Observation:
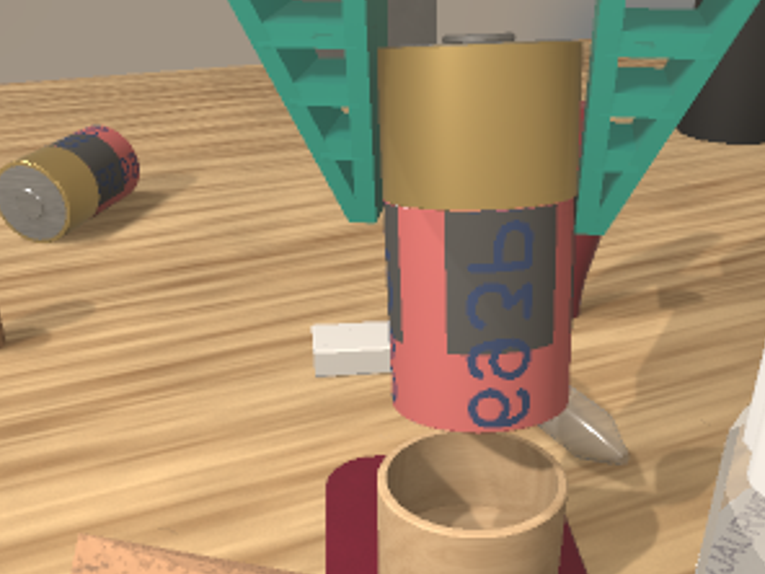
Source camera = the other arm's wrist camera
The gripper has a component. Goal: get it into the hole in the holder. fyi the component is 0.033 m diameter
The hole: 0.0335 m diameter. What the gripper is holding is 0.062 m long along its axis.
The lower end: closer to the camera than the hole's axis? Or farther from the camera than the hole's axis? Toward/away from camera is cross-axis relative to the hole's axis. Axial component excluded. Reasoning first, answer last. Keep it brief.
Lower end at (480, 399), hole at (472, 476)
Gap along the axis ≈ 15.5 mm
Pushed straight in, it lands at (476, 467)
Its miss has a component of 9.0 px farther from the camera
Scale that way ≈ 2.89 px/mm
Offset = 9.0 / 2.89 = 3.1 mm
Answer: farther

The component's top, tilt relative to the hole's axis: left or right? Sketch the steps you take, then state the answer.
Lower end at (480, 399)
50 mm back along its center line: (478, 116)
If it were straight, that would be at (494, 123)
The difference has a component of 15.6 px left
At about 6.22 px/mm, that's 15.6 / 6.22 = 2.5 mm
Its top leans asin(2.5 / 50) = 3° that way, so its lower end points right
Answer: left

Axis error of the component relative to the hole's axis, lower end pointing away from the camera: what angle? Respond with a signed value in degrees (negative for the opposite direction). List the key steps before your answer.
If it were straight, the component would be seen about 60° from end-on
It's seen about 69° from end-on
Its top leans 69 - 60 = 9° farther from the camera, so its lower end points closer to the camera
Answer: -9

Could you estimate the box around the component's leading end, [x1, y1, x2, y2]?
[392, 370, 568, 434]
